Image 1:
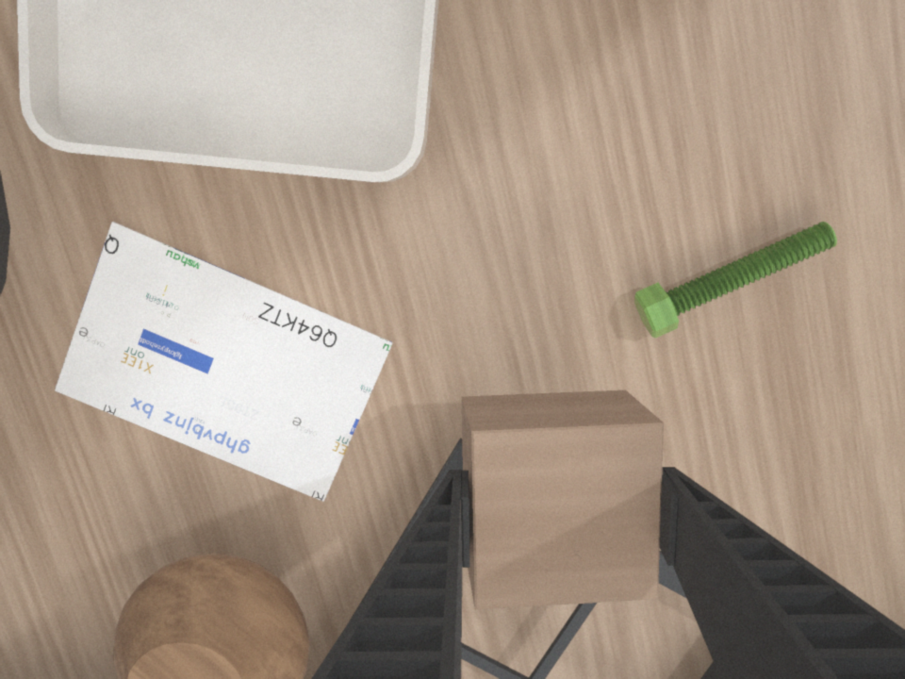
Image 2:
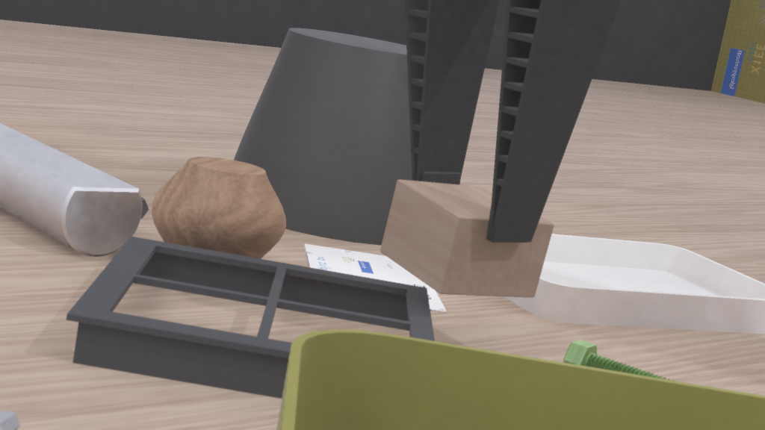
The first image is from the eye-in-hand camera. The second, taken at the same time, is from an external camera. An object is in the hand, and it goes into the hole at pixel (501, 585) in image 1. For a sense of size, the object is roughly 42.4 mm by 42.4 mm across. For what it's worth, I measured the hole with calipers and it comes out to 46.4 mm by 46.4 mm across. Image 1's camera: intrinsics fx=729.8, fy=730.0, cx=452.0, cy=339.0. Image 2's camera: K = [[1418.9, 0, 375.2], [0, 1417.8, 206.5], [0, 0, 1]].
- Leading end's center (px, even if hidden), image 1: (543, 471)
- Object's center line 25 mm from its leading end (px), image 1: (564, 511)
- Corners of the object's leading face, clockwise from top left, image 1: (463, 397), (623, 391), (620, 540), (466, 548)
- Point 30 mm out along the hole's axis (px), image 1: (508, 650)
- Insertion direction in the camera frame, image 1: [0.01, -0.21, 0.98]
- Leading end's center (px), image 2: (456, 274)
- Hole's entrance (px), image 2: (345, 293)
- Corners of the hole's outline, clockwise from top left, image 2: (286, 268), (407, 289), (410, 321), (278, 298)
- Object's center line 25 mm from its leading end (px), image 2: (472, 211)
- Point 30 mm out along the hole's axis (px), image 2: (360, 213)
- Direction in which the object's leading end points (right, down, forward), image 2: [-0.23, 0.94, 0.24]
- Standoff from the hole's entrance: 11 mm
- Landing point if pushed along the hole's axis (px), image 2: (450, 304)
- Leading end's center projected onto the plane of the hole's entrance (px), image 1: (539, 455)
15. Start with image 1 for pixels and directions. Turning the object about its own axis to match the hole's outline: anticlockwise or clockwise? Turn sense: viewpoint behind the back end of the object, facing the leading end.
Clockwise
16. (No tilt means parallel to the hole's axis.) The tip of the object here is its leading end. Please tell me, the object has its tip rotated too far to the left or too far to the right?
Too far to the left.
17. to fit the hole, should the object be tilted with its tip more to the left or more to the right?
right
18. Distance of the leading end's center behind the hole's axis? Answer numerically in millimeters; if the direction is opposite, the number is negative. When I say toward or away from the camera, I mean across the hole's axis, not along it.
-37
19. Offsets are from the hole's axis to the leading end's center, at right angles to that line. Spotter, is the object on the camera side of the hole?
Yes
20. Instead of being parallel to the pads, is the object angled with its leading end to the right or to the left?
Left
